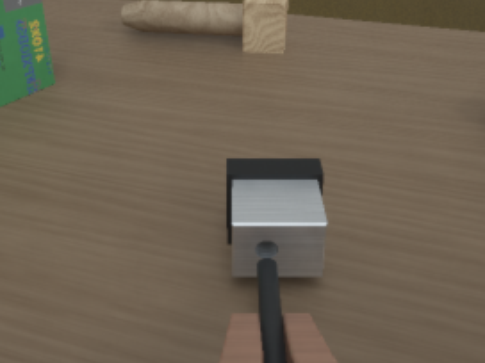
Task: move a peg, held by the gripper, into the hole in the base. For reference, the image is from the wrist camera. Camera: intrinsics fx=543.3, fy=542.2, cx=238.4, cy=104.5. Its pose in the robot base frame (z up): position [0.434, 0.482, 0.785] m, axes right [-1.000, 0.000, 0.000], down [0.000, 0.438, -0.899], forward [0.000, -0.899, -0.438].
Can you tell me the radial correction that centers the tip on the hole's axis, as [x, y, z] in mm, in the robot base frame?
[-0.1, 0.0, 2.9]
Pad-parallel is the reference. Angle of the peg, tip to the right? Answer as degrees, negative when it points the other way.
-0.1
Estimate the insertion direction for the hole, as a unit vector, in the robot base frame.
[0.00, -1.00, 0.00]
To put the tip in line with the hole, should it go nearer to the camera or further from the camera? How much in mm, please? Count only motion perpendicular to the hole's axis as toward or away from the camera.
Nearer, 2.9 mm
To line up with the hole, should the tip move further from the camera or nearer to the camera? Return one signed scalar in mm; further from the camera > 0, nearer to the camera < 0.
-2.9
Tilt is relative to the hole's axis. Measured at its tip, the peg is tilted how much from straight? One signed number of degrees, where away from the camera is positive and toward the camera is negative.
+2.6°
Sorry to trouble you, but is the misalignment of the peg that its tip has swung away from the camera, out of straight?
Yes
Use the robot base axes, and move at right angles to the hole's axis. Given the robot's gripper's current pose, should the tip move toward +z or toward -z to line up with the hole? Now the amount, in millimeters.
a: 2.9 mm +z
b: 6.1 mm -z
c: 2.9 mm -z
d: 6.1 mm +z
a
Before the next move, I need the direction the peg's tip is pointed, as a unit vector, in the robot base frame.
[0.00, -1.00, -0.05]
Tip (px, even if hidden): (266, 264)
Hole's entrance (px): (266, 249)
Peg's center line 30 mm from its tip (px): (272, 341)
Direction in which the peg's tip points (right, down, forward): [0.00, -0.40, 0.92]
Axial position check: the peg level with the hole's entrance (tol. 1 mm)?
No
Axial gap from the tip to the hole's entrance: 3.3 mm
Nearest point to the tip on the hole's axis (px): (267, 257)
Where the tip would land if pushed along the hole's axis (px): (266, 257)
